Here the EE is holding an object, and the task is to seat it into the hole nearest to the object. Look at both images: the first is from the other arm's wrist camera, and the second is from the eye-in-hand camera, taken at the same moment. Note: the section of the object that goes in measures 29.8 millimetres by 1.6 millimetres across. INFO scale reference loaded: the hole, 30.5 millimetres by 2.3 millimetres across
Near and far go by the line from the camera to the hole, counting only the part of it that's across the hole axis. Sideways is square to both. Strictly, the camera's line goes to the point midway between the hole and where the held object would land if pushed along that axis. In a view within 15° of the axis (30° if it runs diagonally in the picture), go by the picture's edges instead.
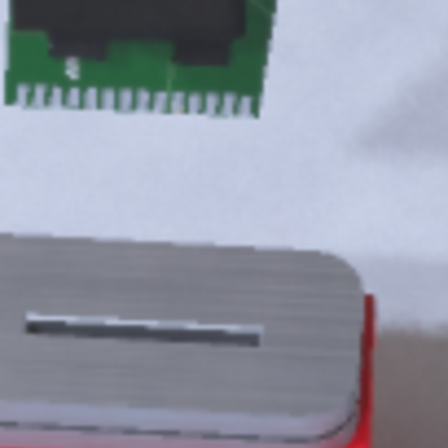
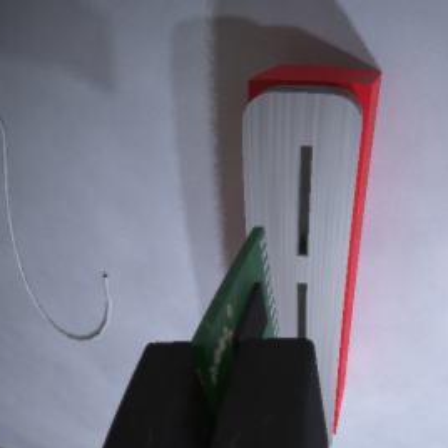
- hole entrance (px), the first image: (143, 330)
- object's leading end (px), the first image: (132, 107)
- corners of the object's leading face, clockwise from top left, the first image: (4, 96), (257, 108), (258, 118), (4, 106)
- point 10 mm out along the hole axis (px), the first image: (138, 283)
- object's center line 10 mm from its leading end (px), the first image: (138, 50)
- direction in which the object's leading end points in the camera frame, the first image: [-0.16, 0.60, 0.78]
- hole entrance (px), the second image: (303, 203)
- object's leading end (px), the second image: (271, 308)
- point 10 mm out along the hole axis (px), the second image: (297, 221)
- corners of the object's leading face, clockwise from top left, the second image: (254, 226), (264, 225), (286, 375), (278, 375)
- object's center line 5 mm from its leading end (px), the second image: (265, 324)
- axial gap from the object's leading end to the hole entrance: 0.044 m
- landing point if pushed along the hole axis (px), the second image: (303, 200)
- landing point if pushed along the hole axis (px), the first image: (150, 331)
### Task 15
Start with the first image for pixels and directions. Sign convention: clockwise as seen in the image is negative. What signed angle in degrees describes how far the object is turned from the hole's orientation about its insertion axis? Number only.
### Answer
7
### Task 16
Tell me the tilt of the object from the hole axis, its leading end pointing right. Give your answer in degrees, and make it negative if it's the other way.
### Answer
-7
